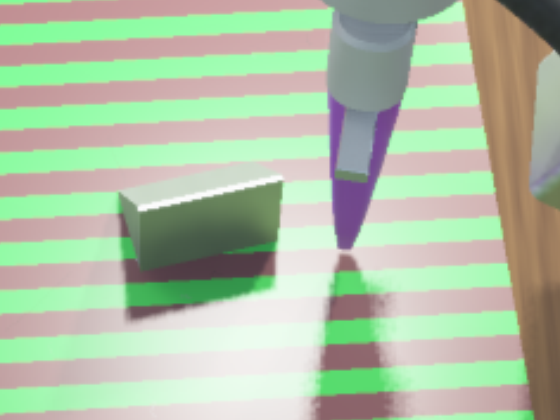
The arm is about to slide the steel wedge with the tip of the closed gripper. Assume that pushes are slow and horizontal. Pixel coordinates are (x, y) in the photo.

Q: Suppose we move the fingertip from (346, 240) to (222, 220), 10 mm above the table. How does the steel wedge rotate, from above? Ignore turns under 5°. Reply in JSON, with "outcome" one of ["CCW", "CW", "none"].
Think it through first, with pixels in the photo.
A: In the photo, it goes mostly left.
The center of mass is at (201, 207). Projected to the push's height, it's at (201, 215).
The push's line passes through the center of mass.
Pushing left, through the center of mass, slides it with almost no turn.
Answer: {"outcome": "none"}
